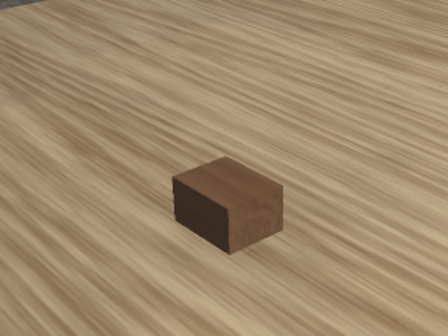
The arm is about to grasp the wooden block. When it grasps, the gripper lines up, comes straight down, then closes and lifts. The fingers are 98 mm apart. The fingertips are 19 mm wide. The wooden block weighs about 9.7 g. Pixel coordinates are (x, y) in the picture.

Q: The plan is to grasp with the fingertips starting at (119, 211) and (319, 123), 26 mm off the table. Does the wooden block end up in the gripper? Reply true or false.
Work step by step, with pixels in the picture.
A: Way in: clear.
Between the pads: nothing. They close 7 mm short of it.
Answer: false
